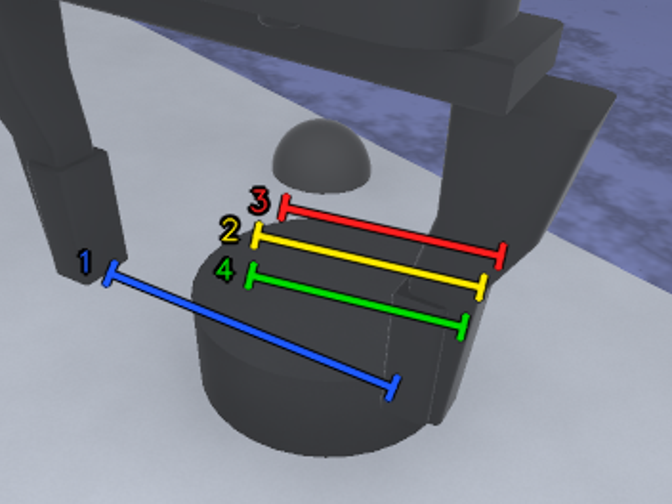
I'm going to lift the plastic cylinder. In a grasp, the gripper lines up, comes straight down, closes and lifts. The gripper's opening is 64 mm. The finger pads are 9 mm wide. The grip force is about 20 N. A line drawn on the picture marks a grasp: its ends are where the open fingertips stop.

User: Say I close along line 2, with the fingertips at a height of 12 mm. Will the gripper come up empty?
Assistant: Yes.
